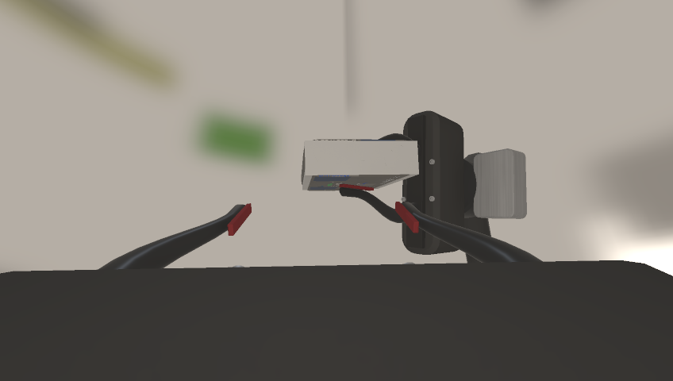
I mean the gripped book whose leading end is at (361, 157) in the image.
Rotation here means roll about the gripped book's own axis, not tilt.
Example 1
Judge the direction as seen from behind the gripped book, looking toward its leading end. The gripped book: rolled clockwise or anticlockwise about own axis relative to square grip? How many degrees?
3° clockwise

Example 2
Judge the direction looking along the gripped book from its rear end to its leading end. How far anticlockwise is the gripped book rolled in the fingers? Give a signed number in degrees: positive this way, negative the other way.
-3
